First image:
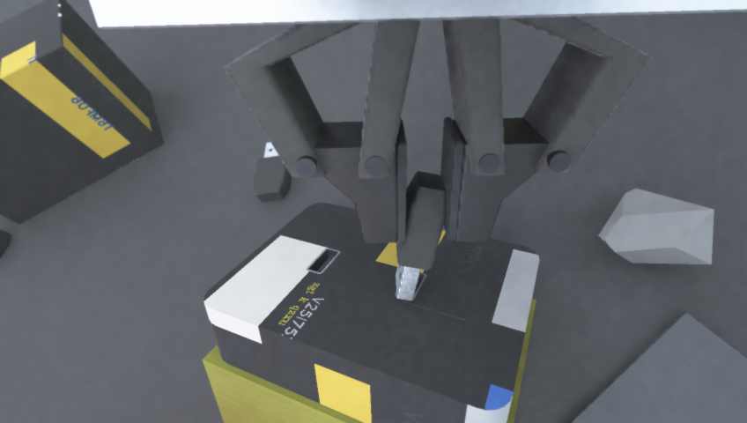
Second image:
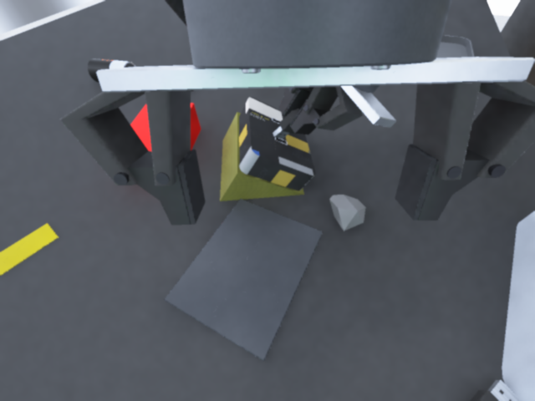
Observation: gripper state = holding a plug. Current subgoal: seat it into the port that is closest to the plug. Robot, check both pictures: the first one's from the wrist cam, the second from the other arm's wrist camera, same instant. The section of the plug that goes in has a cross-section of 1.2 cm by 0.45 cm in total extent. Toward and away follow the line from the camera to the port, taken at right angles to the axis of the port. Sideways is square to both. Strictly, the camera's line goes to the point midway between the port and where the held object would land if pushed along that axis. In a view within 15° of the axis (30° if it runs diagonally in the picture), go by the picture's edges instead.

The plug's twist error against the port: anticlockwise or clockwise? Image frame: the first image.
The twist error is anticlockwise.
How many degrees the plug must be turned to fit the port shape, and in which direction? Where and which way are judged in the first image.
23° clockwise
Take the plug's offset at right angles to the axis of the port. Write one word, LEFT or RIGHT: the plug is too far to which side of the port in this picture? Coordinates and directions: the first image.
LEFT
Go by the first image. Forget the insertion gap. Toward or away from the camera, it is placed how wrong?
Too much toward the camera
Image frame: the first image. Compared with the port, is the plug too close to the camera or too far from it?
Too close
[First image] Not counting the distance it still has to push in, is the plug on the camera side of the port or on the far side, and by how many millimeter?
On the camera side, 4.9 mm.
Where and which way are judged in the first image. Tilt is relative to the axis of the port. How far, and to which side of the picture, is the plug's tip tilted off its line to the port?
11° to the left
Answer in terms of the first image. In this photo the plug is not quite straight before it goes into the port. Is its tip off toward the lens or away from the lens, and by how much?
Toward the lens, 7°
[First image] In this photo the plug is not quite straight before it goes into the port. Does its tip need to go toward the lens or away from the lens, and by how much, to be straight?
Away from the lens, 7°
